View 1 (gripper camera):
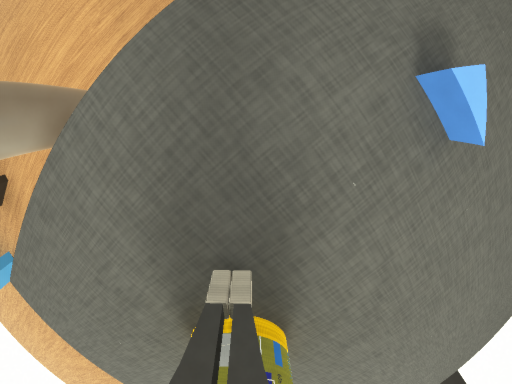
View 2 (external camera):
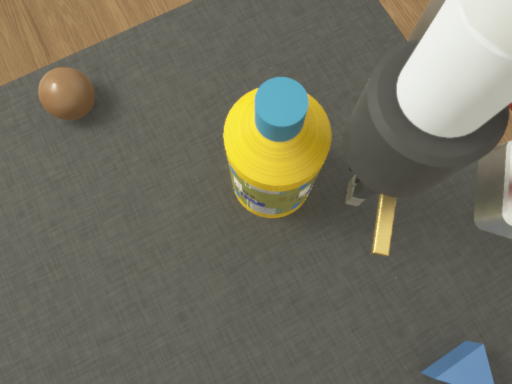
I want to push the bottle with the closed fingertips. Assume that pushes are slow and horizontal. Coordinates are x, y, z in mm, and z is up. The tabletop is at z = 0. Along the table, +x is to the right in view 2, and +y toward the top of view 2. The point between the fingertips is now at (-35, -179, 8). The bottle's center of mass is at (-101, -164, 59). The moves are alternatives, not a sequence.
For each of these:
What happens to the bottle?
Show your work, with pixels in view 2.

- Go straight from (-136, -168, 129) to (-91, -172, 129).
Center of mass: (274, 156)
Path: (215, 121) to (298, 127)
The push is 129 mm up, and the edge of the base is 33 mm past the center of mass.
Tipping takes table friction over about 0.3, and most tables have more.
Answer: It starts to tip over.

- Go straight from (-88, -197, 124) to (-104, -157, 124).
Center of mass: (274, 156)
Path: (304, 174) to (273, 106)
The push is 124 mm up, and the edge of the base is 33 mm past the center of mass.
Tipping takes table friction over about 0.3, and most tables have more.
Answer: It starts to tip over.
